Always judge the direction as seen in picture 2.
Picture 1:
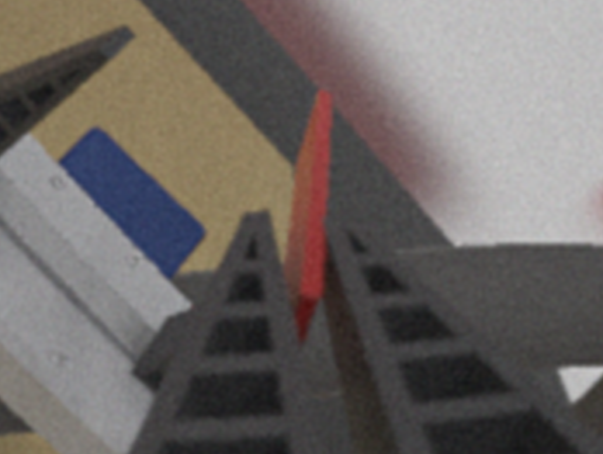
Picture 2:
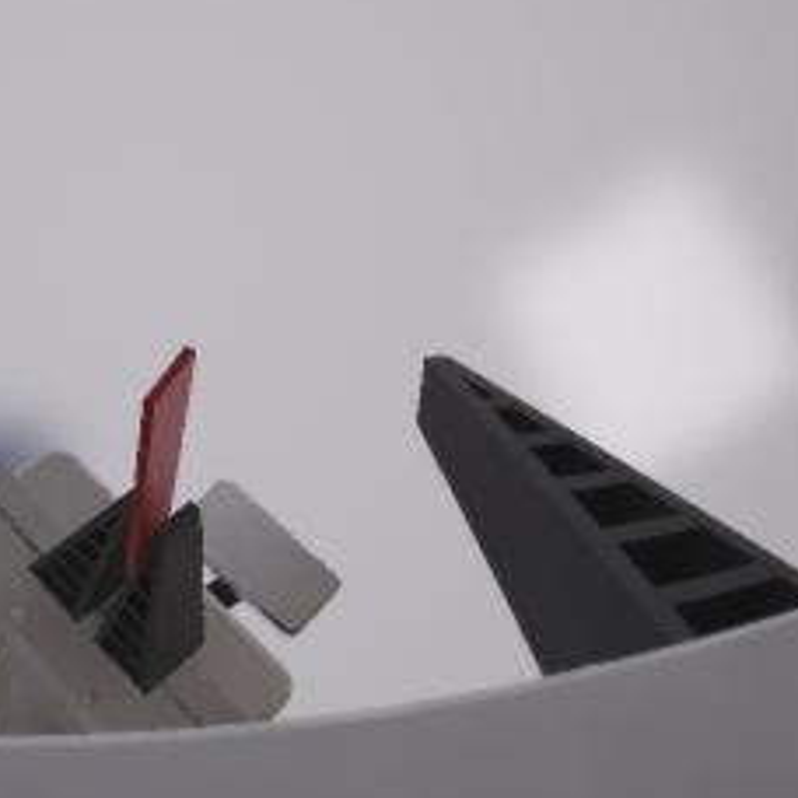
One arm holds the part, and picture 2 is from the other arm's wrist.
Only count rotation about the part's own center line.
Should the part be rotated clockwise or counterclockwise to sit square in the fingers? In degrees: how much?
clockwise, 15.1°
